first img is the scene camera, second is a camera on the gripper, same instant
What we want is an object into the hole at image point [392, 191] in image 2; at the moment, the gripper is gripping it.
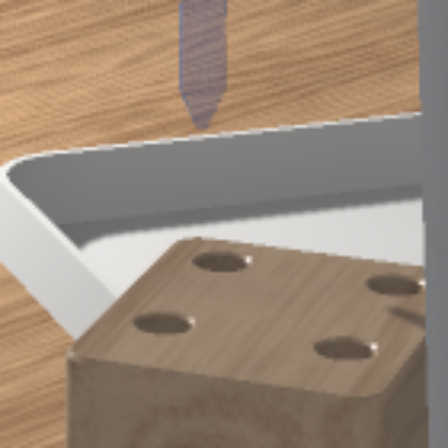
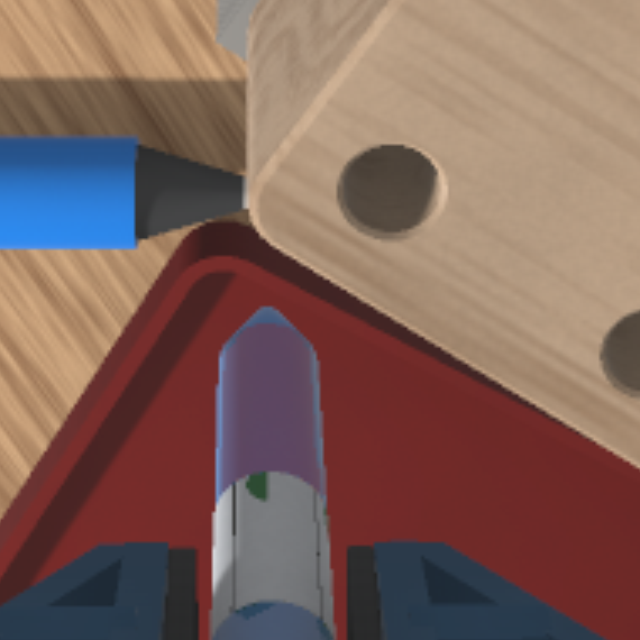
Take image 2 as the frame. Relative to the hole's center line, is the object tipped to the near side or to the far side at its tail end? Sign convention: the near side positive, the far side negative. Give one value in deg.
0
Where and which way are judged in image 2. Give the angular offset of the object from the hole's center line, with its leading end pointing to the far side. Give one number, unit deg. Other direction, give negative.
0
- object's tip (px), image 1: [201, 128]
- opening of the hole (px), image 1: [222, 261]
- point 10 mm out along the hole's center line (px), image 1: [223, 206]
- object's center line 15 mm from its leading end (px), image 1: [202, 45]
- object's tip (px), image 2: [267, 316]
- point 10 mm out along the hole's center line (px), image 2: [400, 247]
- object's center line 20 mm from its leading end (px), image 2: [269, 467]
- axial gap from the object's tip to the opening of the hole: 20 mm
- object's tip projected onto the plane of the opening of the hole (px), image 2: [265, 196]
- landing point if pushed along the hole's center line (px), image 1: [200, 238]
